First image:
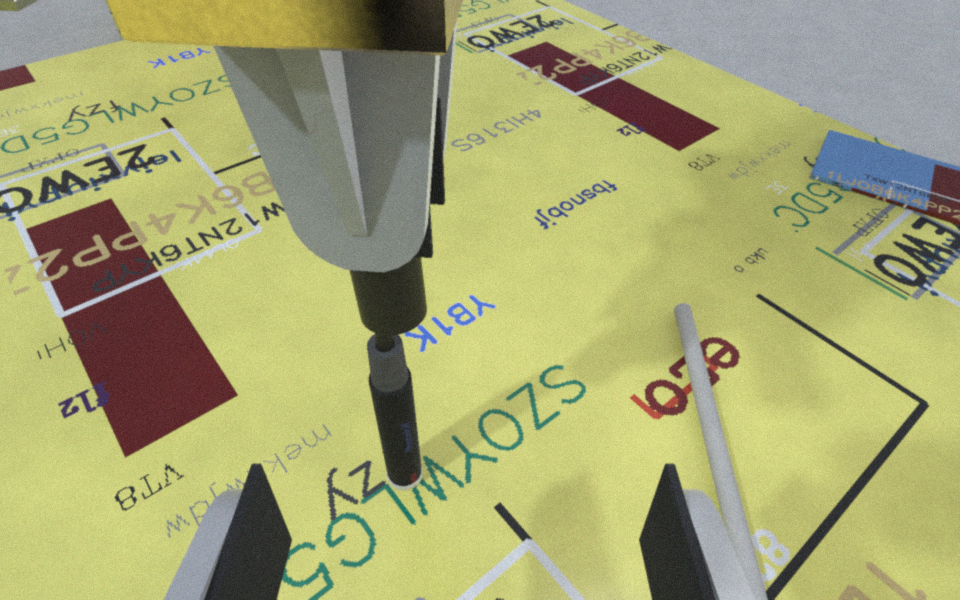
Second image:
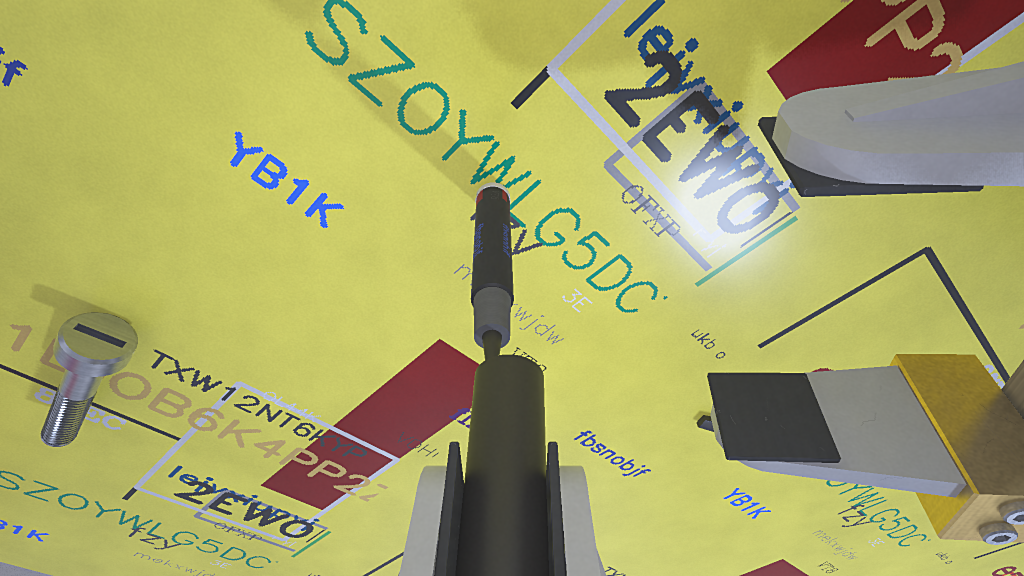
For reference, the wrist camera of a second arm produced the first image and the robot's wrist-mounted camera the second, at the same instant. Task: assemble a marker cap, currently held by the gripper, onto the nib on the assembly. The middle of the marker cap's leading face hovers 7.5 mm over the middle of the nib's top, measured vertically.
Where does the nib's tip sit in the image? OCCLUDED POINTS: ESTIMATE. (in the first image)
(381, 320)

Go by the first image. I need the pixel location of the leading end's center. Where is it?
(393, 311)

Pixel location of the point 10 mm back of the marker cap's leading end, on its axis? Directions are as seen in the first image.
(387, 275)

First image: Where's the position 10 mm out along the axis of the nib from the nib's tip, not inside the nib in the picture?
(376, 289)

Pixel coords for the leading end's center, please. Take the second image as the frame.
(509, 376)

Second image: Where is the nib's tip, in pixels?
(491, 364)

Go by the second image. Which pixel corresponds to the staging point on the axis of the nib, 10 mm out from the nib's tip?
(491, 400)

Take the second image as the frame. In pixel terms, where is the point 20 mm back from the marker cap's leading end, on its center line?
(506, 467)

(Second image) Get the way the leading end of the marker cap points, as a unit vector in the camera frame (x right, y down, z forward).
[0.01, -0.66, 0.75]

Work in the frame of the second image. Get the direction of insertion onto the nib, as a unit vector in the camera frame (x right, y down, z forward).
[-0.03, -0.63, 0.78]

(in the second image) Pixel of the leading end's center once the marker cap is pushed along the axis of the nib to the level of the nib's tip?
(508, 349)

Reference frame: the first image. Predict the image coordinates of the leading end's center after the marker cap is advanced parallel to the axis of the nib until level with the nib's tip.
(396, 334)

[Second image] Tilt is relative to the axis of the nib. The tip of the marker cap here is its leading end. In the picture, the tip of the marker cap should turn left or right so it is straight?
left

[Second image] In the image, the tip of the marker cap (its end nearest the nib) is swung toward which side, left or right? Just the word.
right

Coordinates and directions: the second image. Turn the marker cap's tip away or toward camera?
away

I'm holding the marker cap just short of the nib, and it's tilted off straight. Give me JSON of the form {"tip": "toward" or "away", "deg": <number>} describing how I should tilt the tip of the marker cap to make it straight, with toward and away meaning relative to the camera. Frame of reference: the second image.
{"tip": "away", "deg": 3}

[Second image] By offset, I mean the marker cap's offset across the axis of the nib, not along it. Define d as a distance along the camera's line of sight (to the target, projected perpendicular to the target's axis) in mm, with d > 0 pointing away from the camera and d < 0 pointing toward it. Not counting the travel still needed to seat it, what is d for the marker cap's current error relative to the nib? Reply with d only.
-4.3

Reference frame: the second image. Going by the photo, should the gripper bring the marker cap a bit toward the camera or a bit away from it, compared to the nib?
A bit away from the camera, 4.3 mm.
